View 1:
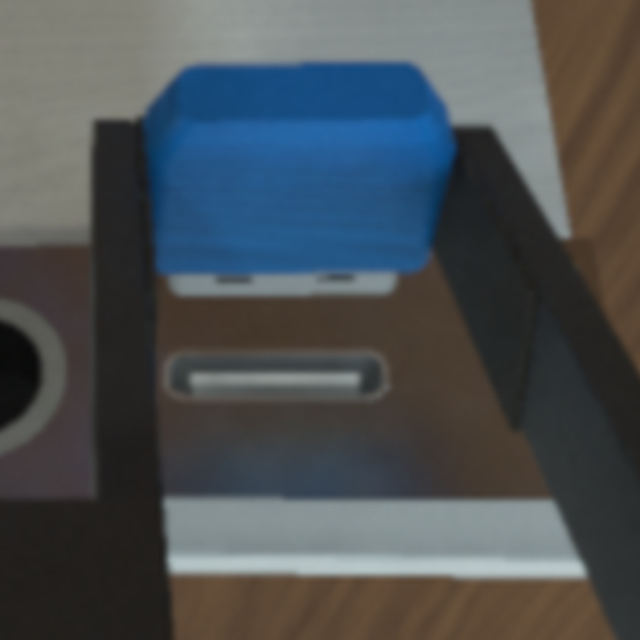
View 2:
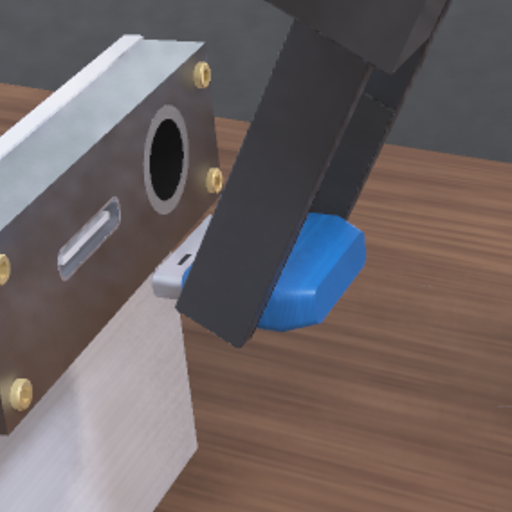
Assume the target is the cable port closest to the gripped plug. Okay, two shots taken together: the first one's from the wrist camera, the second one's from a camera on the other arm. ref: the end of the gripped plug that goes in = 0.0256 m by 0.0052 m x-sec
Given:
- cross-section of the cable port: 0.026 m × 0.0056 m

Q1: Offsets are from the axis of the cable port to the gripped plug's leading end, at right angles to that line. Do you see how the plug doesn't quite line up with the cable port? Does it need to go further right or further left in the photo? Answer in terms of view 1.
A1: It needs to go further left.
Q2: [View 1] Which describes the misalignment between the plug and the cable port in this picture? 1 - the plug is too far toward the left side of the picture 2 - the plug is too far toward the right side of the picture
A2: 2
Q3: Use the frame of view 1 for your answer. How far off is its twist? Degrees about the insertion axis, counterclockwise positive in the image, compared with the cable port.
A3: +3
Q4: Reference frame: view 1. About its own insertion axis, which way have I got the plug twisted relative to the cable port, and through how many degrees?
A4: Counterclockwise, through 3 degrees.
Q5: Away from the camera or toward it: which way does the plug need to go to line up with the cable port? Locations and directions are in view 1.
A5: toward
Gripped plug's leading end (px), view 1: (281, 276)
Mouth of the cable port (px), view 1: (274, 375)
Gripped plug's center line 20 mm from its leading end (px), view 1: (293, 168)
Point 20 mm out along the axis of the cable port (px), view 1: (272, 286)
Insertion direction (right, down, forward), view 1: [0.12, 0.63, 0.76]
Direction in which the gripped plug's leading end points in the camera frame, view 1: [0.04, 0.65, 0.76]
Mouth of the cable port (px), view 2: (90, 237)
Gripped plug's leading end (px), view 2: (183, 254)
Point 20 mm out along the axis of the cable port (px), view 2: (186, 245)
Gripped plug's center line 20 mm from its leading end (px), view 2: (279, 268)
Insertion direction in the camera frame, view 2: [-0.96, -0.08, 0.28]
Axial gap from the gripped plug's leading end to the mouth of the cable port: 19.6 mm
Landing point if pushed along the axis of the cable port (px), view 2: (89, 246)
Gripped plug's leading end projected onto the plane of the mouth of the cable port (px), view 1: (282, 364)
